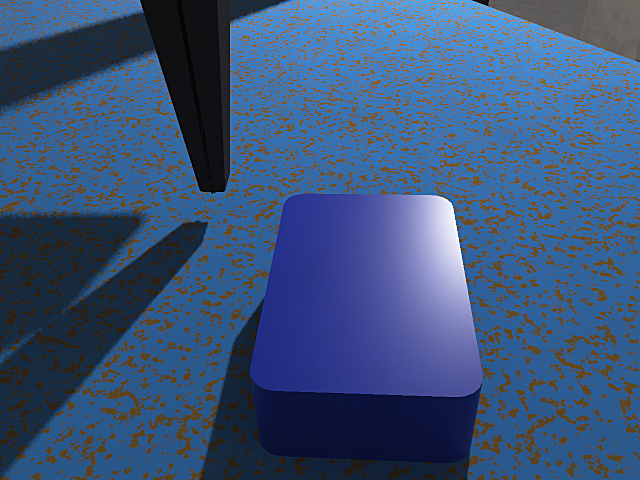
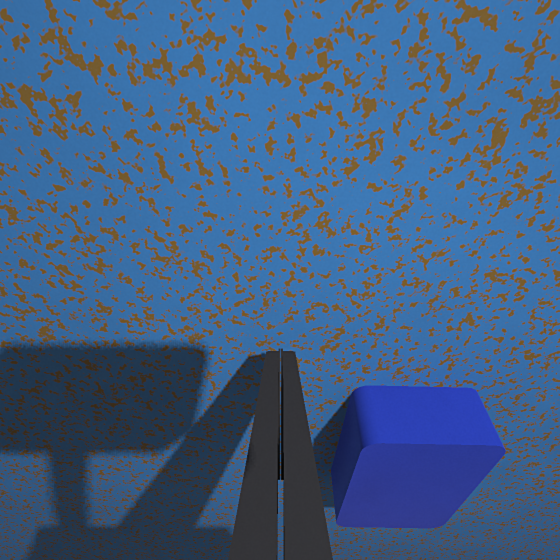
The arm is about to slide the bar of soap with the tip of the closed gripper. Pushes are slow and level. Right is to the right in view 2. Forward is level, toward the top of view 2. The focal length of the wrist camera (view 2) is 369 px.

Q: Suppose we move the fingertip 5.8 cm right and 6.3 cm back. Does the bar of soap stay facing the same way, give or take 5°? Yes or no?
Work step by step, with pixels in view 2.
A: The push goes from (280, 360) to (407, 448).
In view 2, it goes mostly right.
The center of mass is at (401, 464). Projected to the push's height, it's at (400, 460).
The push's line passes above the center of mass.
Pushing right, above the center of mass, turns it clockwise.
Answer: No
